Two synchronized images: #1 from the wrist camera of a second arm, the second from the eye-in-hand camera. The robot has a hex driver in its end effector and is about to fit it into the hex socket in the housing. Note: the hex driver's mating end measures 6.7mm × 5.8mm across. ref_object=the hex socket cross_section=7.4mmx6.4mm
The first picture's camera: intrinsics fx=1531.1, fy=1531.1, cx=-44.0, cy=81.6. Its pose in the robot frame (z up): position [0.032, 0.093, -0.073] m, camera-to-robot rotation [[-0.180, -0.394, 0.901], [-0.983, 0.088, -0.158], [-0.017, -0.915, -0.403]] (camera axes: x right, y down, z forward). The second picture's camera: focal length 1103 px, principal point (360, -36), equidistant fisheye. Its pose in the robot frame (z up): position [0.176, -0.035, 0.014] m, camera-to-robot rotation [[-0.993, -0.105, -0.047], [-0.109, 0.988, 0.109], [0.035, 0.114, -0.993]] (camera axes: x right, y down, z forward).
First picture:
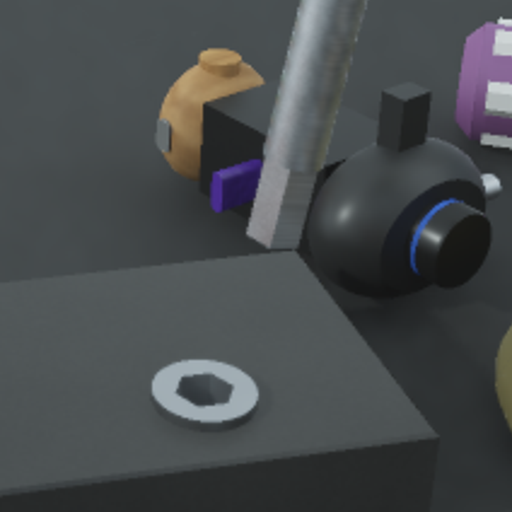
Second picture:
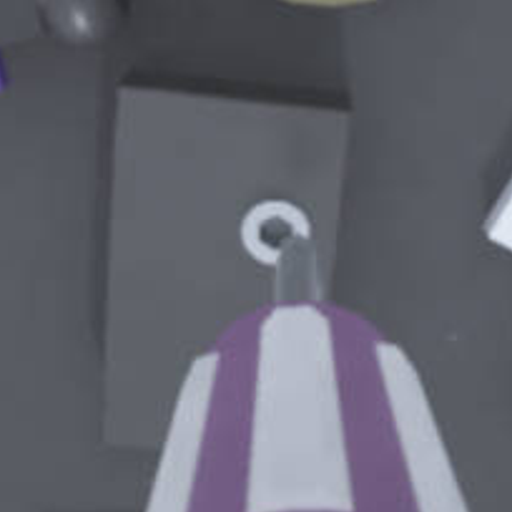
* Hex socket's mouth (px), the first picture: (204, 389)
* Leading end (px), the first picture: (272, 237)
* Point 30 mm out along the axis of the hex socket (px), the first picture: (217, 166)
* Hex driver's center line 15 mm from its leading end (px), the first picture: (303, 117)
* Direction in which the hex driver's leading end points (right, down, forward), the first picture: [-0.15, 0.91, 0.38]
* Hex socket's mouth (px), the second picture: (275, 233)
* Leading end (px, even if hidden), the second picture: (296, 251)
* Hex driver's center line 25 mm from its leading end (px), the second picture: (297, 286)
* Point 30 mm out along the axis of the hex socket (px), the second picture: (268, 297)
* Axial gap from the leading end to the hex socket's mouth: 22.4 mm
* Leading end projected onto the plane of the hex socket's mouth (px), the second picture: (299, 207)
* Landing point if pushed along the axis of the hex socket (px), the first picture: (260, 402)

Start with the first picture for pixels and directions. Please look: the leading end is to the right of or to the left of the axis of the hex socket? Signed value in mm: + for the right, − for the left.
6.6

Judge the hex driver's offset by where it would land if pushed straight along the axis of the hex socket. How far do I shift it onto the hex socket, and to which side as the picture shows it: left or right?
6.6 mm to the left

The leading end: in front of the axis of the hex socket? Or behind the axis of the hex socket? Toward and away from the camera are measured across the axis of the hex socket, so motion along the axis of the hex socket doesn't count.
In front

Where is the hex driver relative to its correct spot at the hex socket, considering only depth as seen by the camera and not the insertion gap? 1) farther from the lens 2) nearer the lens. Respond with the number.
2

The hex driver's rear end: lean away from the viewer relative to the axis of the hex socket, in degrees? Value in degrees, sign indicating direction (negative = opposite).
3

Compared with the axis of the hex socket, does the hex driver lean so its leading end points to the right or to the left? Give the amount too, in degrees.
Left, 9°

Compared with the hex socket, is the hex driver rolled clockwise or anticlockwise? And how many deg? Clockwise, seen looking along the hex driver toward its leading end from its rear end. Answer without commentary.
Anticlockwise, 2°
